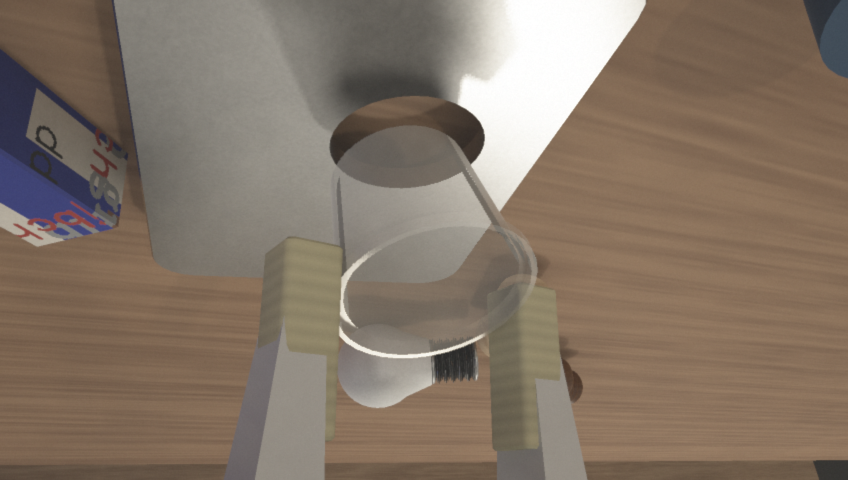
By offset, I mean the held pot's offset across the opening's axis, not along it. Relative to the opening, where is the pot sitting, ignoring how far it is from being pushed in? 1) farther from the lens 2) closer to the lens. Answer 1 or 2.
2
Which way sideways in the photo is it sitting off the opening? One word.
left
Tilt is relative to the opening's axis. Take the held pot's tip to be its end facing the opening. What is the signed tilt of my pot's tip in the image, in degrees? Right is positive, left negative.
-9°
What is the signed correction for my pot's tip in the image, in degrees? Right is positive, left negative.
9°
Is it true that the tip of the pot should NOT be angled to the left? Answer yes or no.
yes
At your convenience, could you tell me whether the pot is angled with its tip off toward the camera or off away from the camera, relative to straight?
Away
